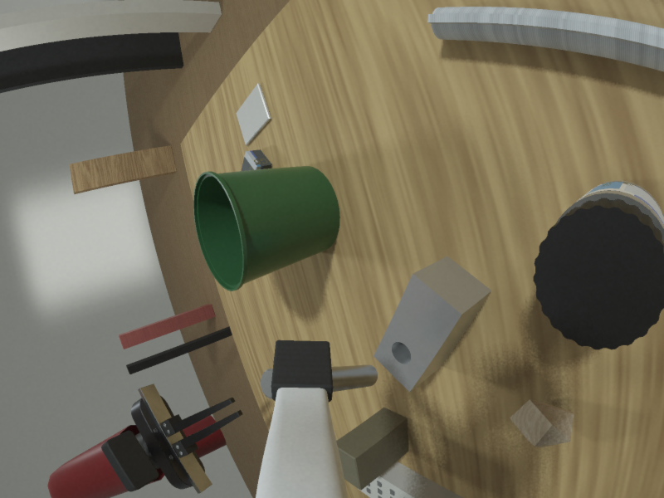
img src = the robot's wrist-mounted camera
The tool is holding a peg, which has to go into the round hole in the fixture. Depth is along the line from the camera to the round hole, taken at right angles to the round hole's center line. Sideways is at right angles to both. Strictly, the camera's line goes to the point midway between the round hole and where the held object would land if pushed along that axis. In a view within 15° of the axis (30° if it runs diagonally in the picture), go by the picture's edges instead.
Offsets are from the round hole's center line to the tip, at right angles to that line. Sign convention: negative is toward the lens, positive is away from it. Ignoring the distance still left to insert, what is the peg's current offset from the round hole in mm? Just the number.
-1.6
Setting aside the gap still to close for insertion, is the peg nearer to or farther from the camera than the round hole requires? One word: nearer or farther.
nearer
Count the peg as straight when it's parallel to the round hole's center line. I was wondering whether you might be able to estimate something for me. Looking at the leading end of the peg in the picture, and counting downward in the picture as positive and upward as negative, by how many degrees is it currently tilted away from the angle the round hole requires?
+14°
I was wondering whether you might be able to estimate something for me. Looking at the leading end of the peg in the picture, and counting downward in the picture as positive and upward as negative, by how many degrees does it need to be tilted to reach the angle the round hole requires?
-14°
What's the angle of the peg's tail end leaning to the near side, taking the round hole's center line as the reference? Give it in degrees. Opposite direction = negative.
26
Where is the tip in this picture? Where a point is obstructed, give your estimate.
[369, 375]
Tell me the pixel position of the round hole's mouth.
[401, 353]
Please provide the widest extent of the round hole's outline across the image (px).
25 px
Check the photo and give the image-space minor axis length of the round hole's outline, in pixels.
16 px
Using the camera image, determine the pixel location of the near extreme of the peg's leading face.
[376, 371]
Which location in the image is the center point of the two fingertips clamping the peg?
[302, 374]
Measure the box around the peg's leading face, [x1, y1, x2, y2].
[361, 366, 377, 384]
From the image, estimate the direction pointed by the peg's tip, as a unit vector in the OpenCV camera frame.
[0.62, 0.22, 0.75]
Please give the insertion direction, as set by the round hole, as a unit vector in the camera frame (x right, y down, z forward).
[0.75, -0.25, 0.61]
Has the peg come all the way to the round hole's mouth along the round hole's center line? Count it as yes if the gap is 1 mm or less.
No
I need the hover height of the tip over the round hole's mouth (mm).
21.7 mm
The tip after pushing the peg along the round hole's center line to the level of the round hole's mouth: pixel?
[403, 352]
